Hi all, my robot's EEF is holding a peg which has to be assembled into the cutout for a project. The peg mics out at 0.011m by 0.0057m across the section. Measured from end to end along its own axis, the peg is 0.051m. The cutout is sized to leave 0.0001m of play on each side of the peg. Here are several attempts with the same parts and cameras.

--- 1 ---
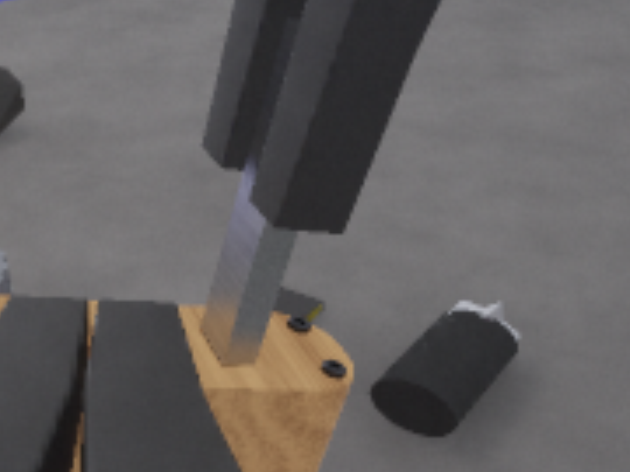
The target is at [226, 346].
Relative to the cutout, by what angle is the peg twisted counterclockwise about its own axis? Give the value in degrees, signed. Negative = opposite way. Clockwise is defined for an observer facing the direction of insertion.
0
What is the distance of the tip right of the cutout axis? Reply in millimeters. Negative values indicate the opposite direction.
0.0
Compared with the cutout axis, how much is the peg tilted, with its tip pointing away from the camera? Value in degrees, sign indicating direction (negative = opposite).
0
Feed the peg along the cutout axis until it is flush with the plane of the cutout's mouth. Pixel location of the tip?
[226, 346]
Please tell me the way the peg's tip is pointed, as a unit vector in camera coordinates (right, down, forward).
[-0.20, 0.86, 0.46]

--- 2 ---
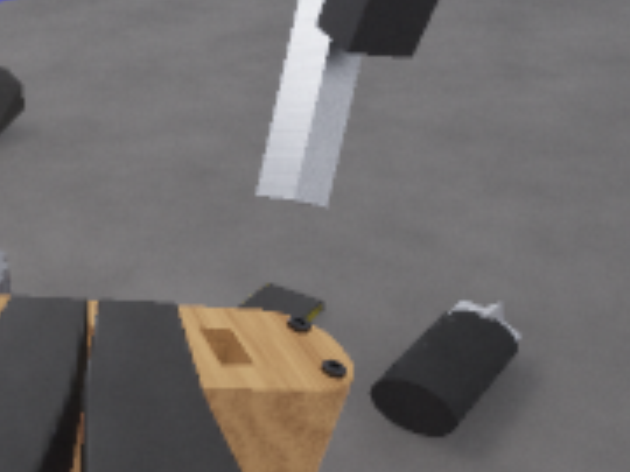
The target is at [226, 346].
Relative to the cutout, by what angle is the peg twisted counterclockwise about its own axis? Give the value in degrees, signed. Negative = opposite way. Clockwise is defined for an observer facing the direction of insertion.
2
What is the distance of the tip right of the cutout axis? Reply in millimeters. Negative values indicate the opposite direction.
2.8
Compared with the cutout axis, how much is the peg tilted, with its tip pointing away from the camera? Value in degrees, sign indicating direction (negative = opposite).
-22
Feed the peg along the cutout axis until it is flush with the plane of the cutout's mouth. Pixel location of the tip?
[244, 347]
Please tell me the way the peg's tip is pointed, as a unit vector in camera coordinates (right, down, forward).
[-0.20, 0.97, 0.10]

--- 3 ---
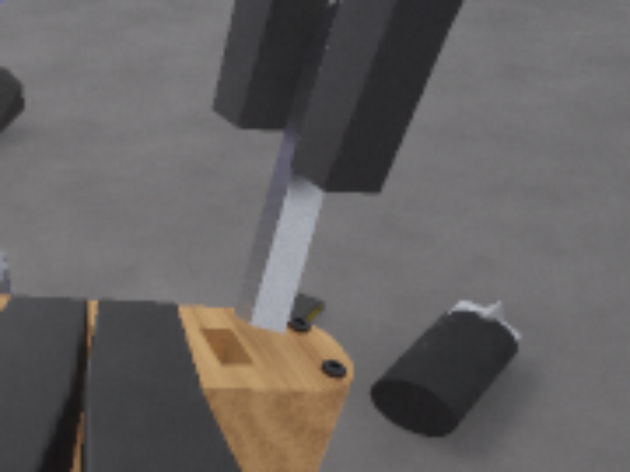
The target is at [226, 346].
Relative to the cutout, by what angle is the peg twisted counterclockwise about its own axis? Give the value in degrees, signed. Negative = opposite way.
-13
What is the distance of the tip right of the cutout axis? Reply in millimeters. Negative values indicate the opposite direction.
3.8
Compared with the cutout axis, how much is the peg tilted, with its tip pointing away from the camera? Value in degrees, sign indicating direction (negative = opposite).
-22
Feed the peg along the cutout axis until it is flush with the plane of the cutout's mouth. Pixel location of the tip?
[251, 344]
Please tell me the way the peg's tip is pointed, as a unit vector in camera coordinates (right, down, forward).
[-0.25, 0.96, 0.10]

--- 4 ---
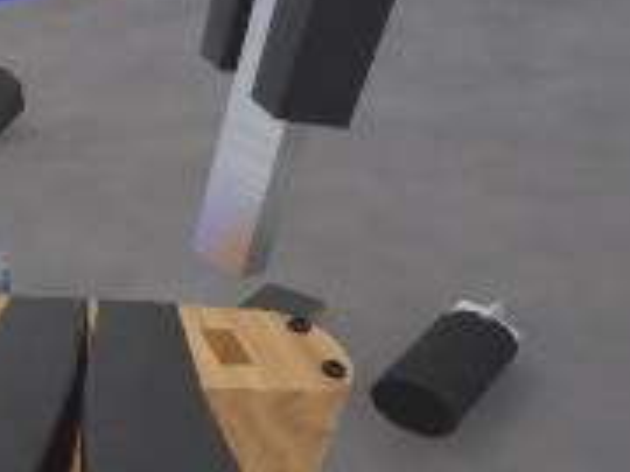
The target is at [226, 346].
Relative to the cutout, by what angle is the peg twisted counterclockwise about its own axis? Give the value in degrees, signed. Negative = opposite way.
25
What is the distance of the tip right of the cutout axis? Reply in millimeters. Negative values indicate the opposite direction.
-3.6
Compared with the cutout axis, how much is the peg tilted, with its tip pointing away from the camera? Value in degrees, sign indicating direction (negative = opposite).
0
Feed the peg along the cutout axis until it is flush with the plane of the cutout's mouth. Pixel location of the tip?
[207, 333]
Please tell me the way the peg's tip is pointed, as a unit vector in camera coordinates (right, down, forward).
[-0.20, 0.87, 0.46]

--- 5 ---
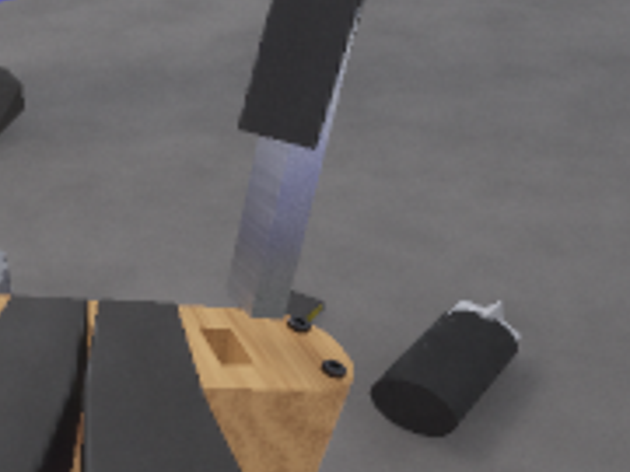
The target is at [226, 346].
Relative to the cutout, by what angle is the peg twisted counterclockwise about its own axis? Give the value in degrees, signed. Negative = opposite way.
-1
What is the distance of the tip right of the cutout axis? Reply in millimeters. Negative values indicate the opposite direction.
2.2
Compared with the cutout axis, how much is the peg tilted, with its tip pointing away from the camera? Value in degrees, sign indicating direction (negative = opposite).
-6
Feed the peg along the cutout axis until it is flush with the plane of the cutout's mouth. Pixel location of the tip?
[242, 340]
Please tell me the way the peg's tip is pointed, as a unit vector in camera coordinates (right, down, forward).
[-0.16, 0.92, 0.36]

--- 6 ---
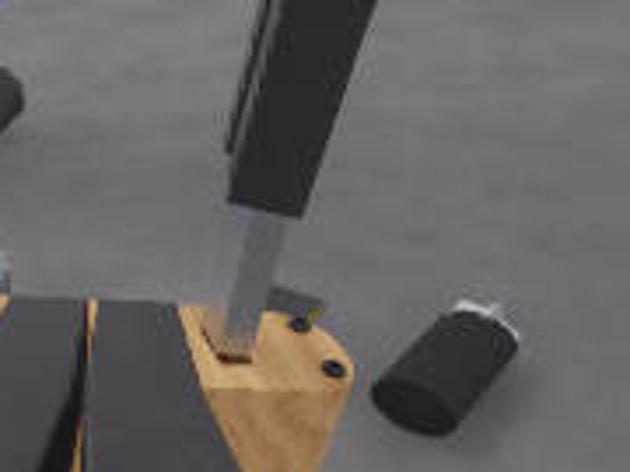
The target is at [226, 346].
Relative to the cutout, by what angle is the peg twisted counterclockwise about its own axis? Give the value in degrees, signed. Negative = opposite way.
-6
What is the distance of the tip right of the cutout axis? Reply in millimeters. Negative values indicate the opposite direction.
-0.7
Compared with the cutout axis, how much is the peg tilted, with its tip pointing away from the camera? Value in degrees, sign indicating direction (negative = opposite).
-3
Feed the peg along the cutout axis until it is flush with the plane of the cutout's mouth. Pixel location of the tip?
[223, 341]
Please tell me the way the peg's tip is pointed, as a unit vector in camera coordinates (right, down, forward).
[-0.19, 0.89, 0.42]

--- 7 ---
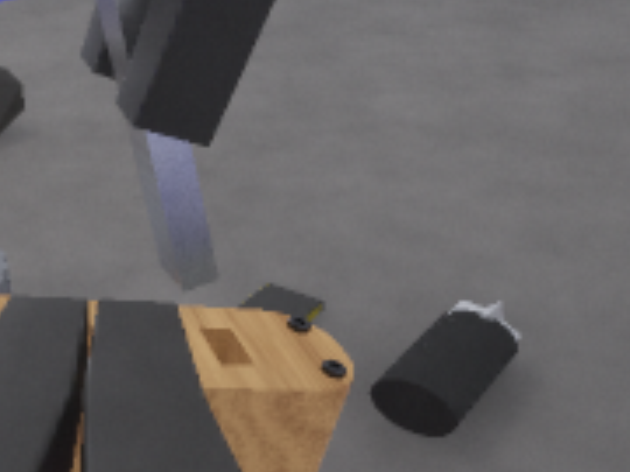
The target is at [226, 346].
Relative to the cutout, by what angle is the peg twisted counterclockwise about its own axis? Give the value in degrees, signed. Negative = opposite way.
1
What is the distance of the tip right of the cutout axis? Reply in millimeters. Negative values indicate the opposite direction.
-8.8
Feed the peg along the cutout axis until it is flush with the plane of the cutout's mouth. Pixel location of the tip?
[169, 344]
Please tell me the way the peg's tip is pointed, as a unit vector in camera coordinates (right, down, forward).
[0.23, 0.86, 0.46]

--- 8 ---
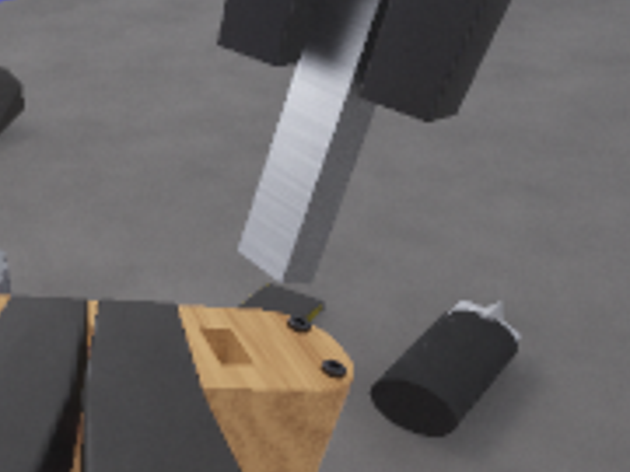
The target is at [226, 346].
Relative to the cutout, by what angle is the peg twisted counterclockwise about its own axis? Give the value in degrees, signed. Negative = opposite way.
12
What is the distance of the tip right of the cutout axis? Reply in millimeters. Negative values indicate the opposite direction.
3.3
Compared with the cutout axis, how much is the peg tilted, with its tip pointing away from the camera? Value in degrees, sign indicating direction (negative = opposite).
-5
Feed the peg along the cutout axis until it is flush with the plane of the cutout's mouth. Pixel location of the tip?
[240, 373]
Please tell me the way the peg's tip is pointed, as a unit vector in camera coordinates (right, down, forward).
[-0.25, 0.89, 0.39]
